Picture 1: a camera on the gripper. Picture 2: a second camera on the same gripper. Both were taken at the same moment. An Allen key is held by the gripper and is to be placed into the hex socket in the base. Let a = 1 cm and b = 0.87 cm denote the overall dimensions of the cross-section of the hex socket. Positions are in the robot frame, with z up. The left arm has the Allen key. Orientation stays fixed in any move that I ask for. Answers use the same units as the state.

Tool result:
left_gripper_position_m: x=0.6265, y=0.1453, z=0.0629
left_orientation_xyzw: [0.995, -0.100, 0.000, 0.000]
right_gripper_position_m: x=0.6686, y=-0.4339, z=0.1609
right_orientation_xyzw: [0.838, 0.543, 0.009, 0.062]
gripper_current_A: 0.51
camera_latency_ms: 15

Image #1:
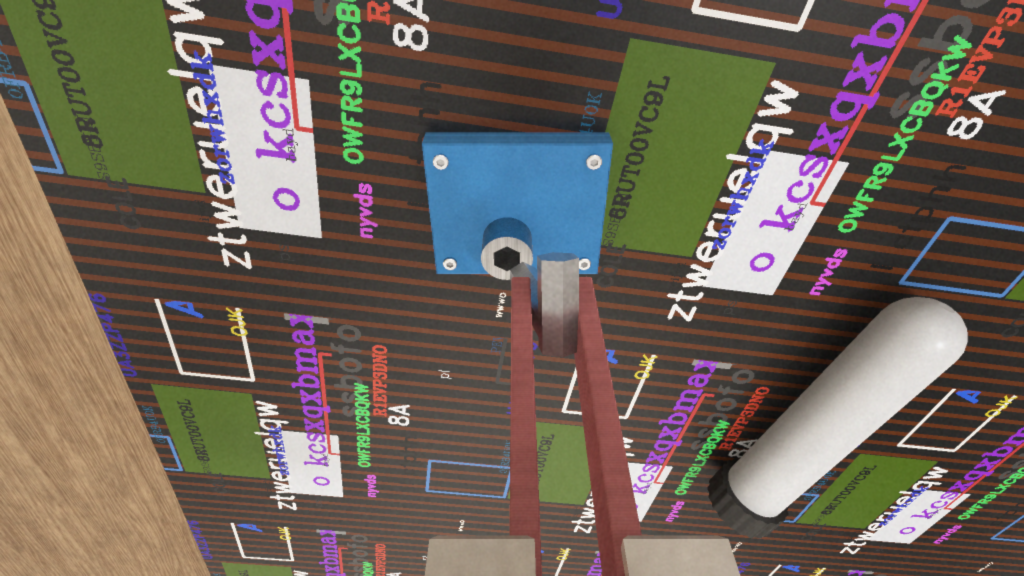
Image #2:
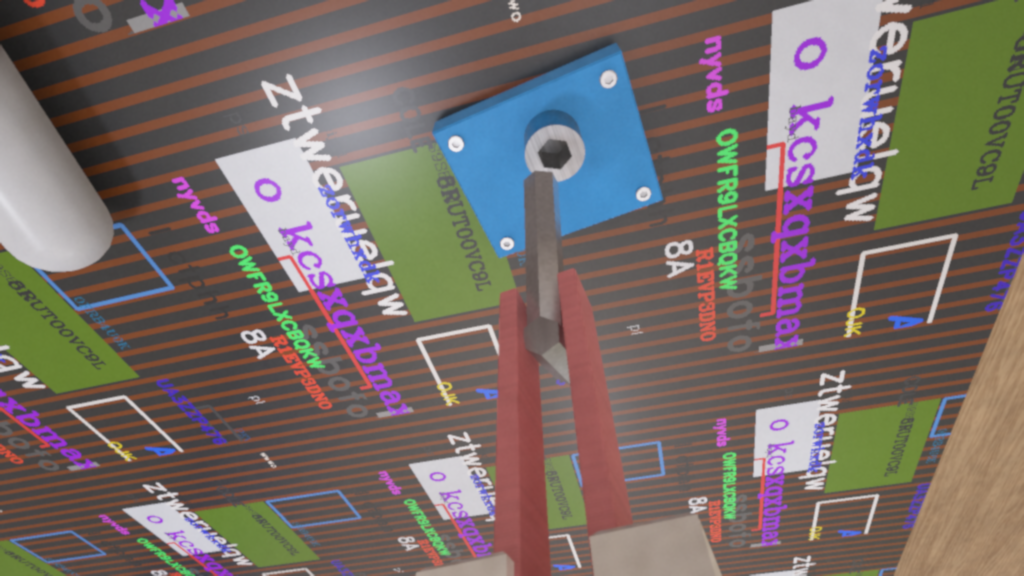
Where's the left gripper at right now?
x=0.6265, y=0.1453, z=0.0629
